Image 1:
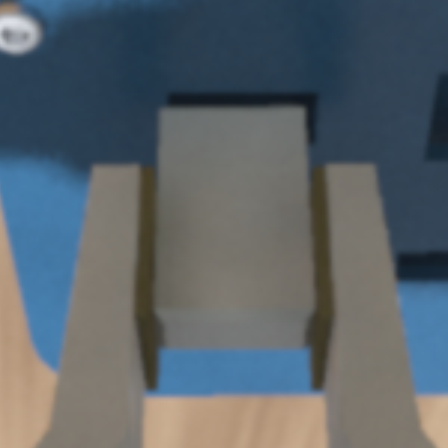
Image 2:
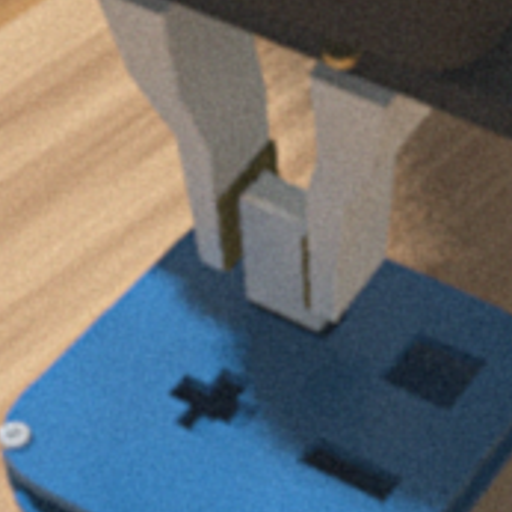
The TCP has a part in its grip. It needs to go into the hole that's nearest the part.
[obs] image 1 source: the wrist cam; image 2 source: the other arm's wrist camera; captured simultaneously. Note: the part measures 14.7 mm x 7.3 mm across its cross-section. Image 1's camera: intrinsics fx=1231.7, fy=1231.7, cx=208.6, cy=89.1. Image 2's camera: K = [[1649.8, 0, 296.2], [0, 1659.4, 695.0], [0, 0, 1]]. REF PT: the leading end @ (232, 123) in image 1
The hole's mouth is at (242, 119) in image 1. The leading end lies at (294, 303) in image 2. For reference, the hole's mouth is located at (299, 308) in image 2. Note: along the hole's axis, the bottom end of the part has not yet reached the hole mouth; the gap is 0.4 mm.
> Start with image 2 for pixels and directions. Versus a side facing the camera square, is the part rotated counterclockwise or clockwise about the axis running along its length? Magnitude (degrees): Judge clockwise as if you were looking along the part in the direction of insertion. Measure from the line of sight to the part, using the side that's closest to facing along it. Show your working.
Across its leading end, its midline runs from (262, 289) to (326, 318)
Square to the camera, that would run from (256, 305) to (331, 302)
So it's rolled about 34° clockwise
=> Clockwise, 34°
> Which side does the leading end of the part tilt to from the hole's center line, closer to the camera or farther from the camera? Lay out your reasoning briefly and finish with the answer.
Leading end at (294, 303)
20 mm back along its center line: (290, 218)
If it were straight, that would be at (296, 210)
The difference has a component of 7.1 px closer to the camera
At about 4.11 px/mm, that's 7.1 / 4.11 = 1.7 mm
Its back end leans asin(1.7 / 20) = 5° that way, so its leading end points farther from the camera
=> Farther
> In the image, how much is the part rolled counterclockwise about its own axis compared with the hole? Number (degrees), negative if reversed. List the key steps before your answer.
Across its leading end, its midline runs from (262, 289) to (326, 318)
Matched to the hole, that would run from (262, 289) to (326, 318)
So it's rolled about 0°
=> 0
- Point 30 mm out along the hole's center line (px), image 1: (246, 370)
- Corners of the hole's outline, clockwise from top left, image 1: (166, 93), (319, 92), (315, 145), (169, 146)
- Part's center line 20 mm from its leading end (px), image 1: (234, 292)
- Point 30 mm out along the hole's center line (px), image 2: (304, 164)
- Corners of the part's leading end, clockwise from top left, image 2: (271, 279), (334, 308), (317, 329), (254, 299)
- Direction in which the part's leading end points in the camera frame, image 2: [0.03, 0.49, 0.87]
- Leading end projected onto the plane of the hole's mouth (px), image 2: (294, 305)
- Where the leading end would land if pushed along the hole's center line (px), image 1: (232, 119)
